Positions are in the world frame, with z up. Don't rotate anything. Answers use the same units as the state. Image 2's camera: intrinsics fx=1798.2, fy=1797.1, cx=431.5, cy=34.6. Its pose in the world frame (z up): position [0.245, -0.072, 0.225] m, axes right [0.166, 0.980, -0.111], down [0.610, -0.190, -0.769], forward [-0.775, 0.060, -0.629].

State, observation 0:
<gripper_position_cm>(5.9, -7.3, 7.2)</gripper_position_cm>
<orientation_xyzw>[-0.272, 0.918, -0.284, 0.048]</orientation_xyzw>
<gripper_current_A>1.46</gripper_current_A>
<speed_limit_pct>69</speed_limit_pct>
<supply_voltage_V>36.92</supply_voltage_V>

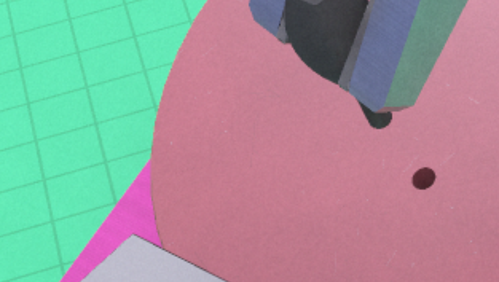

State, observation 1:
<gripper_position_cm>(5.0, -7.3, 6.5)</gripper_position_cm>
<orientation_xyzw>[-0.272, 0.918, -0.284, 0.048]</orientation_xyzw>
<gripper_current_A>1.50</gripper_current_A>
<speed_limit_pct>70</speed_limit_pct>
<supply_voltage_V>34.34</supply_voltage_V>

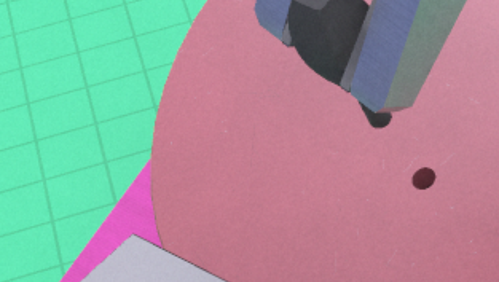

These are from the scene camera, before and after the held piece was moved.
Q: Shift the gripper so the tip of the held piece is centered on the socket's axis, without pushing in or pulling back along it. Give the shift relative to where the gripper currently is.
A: (-0.1, 0.0, 0.0)

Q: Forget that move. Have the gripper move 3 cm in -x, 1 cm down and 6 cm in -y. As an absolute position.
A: (2.0, -13.3, 5.5)

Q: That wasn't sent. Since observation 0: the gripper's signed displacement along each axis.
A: (-0.9, 0.0, -0.7)
